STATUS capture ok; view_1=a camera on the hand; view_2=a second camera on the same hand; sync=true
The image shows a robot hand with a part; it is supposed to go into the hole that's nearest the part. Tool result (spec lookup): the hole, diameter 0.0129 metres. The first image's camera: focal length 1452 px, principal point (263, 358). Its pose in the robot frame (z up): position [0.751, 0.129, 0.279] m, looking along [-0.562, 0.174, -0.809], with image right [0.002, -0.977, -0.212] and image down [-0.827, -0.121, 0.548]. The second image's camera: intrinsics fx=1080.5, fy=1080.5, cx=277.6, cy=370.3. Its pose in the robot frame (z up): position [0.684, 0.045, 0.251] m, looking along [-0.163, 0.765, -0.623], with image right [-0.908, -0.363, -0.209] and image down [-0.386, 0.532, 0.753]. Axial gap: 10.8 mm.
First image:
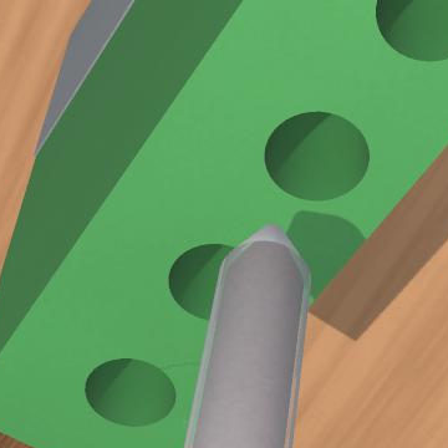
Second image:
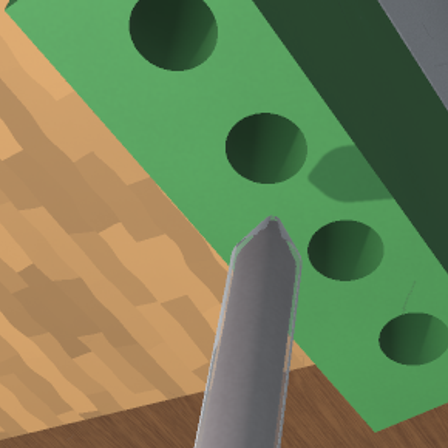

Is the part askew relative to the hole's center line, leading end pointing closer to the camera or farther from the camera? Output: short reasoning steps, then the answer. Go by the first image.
Leading end at (272, 233)
30 mm back along its center line: (246, 394)
If it were straight, that would be at (260, 402)
The difference has a component of 6.6 px closer to the camera
At about 7.21 px/mm, that's 6.6 / 7.21 = 0.9 mm
Its back end leans asin(0.9 / 30) = 2° that way, so its leading end points farther from the camera
Answer: Farther
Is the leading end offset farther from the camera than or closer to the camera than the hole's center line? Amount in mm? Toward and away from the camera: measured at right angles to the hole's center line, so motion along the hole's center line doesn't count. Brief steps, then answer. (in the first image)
The first image: leading end at (272, 233), hole at (316, 157)
The second image: leading end at (272, 222), hole at (266, 149)
Let g be the gap along the axis, d the offset away from the first image's camera, and s the offset to the right in the first image
s ≈ -4.9 mm
In the first image it looks 9.0 mm out along the axis: 0.54 g + 0.84 d + 0.02 s = 9.0
In the second image it looks 2.1 mm across the axis (right is positive): 0.94 d + 0.34 s = 2.1
Solving: g = 10.6 mm, d = 4.0 mm
Answer: Farther, 4.0 mm
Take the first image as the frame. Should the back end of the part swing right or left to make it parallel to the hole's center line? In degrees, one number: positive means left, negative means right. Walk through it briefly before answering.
Leading end at (272, 233)
30 mm back along its center line: (246, 394)
If it were straight, that would be at (260, 402)
The difference has a component of 14.2 px left
At about 9.71 px/mm, that's 14.2 / 9.71 = 1.5 mm
Its back end leans asin(1.5 / 30) = 3° that way, so its leading end points right
Answer: -3
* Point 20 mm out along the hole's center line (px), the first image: (313, 254)
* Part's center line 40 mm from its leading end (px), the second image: (242, 415)
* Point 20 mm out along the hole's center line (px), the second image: (258, 225)
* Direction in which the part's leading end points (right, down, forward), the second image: [0.09, -0.71, 0.70]
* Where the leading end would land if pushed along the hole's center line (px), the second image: (275, 182)
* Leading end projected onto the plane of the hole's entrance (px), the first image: (275, 182)
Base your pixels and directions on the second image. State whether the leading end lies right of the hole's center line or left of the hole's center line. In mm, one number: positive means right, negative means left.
+2.0
